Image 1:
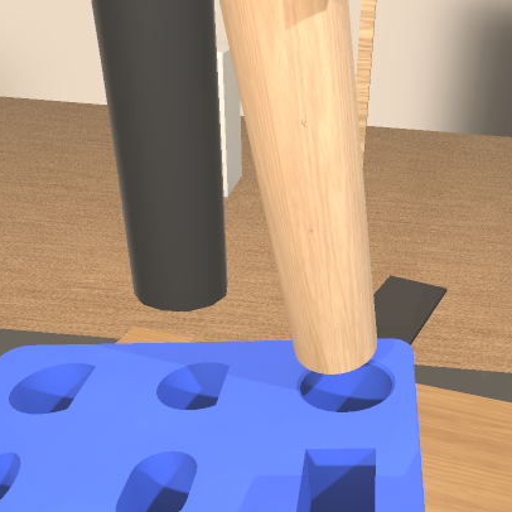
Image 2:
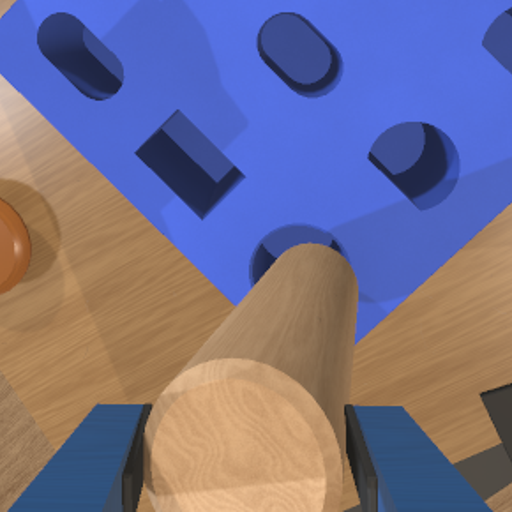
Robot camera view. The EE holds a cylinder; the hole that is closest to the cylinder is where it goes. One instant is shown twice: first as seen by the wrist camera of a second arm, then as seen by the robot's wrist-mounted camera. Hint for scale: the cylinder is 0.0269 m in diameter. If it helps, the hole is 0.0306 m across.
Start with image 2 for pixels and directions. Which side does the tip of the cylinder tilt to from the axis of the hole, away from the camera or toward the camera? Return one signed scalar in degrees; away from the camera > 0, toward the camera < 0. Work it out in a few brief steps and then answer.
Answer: Tip at (313, 287)
50 mm back along its center line: (294, 331)
If it were straight, that would be at (324, 374)
The difference has a component of 42.2 px toward the camera
At about 4.24 px/mm, that's 42.2 / 4.24 = 10.0 mm
Its tail end leans asin(10.0 / 50) = 12° that way, so its tip points away from the camera
=> 12

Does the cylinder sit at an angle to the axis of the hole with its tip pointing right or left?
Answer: Right

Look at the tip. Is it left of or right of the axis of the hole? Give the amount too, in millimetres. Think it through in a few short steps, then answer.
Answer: Tip at (313, 287), hole at (299, 273)
Gap along the axis ≈ 11.8 mm
Pushed straight in, it lands at (311, 273)
Its miss has a component of 11.3 px right
Scale that way ≈ 3.15 px/mm
Offset = 11.3 / 3.15 = 3.6 mm
=> 3.6 mm right
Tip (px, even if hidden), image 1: (336, 348)
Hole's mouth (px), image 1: (345, 382)
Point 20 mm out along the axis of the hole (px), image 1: (342, 330)
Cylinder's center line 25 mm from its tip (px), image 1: (327, 288)
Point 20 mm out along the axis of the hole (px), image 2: (302, 299)
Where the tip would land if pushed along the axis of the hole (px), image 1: (338, 378)

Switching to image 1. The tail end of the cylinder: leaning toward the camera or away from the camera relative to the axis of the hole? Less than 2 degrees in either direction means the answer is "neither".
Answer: Toward

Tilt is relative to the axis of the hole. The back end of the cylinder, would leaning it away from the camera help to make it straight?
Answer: Yes
